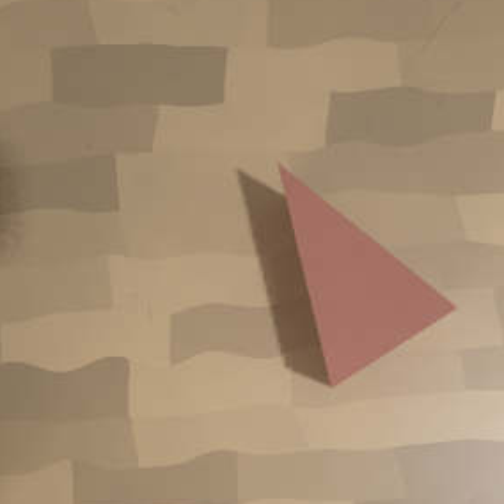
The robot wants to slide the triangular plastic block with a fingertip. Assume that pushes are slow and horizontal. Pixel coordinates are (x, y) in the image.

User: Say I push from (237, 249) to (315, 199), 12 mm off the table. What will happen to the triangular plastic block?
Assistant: It slides, and turns clockwise by about 30° (seen from above).

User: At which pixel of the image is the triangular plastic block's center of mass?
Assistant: (353, 294)
